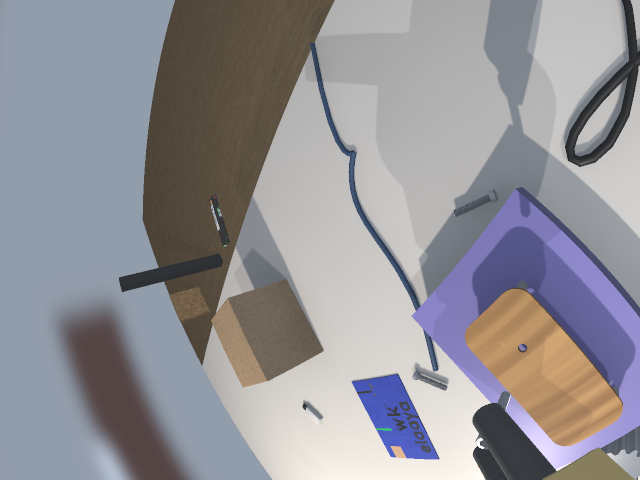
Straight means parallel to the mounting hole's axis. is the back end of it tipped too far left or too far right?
right

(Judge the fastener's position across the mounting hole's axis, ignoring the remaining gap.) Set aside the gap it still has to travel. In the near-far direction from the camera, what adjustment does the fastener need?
Move it nearer the camera.
